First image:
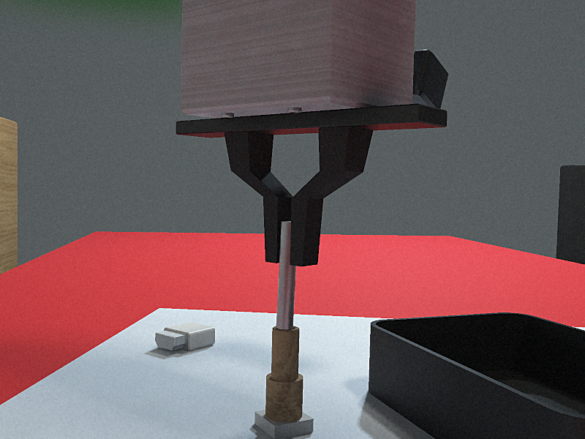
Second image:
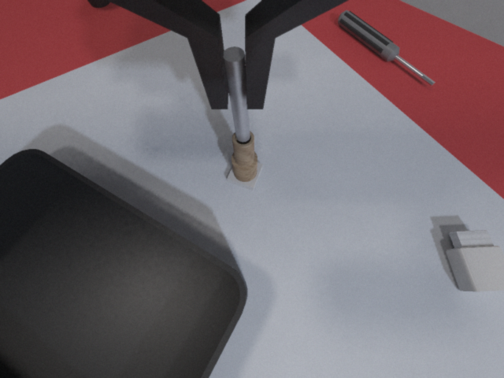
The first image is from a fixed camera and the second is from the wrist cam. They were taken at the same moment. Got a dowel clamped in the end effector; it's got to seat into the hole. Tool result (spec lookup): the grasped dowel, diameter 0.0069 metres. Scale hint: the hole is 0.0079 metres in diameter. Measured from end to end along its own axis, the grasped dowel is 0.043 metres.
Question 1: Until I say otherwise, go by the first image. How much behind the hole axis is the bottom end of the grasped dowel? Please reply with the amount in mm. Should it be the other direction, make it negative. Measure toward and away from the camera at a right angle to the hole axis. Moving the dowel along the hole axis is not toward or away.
-0.6
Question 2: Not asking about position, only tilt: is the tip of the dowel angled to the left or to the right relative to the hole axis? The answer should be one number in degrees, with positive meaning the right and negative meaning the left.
-2
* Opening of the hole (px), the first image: [285, 327]
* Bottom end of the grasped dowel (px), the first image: [284, 327]
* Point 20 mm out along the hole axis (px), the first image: [287, 278]
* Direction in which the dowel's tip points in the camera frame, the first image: [-0.05, 1.00, 0.07]
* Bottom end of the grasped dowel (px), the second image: [243, 135]
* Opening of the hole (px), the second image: [243, 137]
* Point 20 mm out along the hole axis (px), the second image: [241, 108]
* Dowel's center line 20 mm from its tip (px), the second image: [239, 106]
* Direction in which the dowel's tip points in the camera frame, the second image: [0.03, 0.38, 0.92]
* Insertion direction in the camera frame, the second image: [0.00, 0.38, 0.92]
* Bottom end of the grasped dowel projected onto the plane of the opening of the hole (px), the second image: [243, 136]
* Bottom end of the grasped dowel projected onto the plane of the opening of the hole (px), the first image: [284, 328]
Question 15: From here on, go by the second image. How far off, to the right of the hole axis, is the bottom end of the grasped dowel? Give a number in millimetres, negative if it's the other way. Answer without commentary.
0.1
